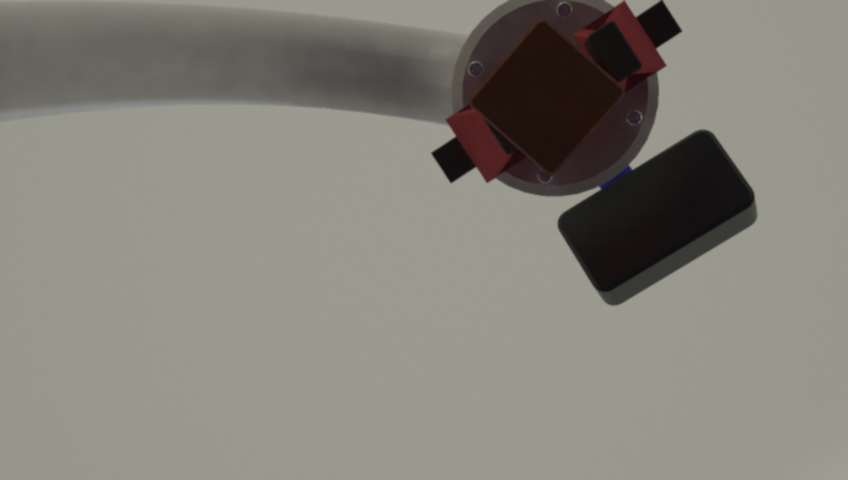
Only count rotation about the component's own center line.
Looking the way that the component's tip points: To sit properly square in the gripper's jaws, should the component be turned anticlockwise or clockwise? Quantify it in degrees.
Anticlockwise, 15°

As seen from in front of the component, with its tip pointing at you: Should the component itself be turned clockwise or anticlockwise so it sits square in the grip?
Clockwise
